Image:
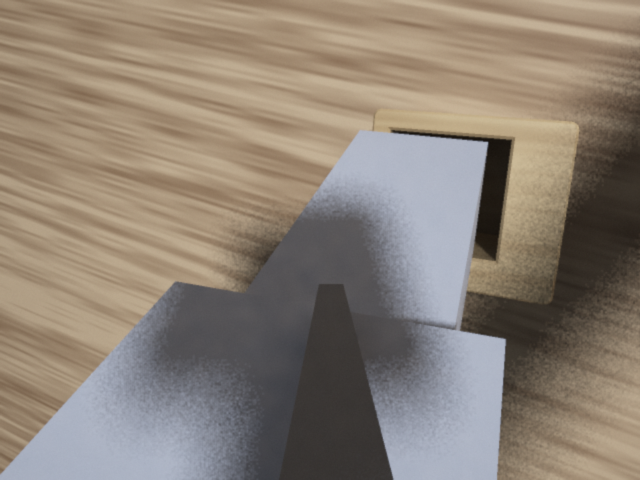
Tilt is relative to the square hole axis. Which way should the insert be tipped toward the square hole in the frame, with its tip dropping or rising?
dropping

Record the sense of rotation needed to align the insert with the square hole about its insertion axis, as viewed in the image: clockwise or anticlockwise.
anticlockwise

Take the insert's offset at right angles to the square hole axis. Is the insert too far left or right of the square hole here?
left

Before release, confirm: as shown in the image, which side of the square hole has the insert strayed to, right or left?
Left

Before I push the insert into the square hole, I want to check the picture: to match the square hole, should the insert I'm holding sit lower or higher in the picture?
lower

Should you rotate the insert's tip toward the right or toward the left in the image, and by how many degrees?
Toward the right, 4°

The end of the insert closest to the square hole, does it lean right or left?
It leans left.
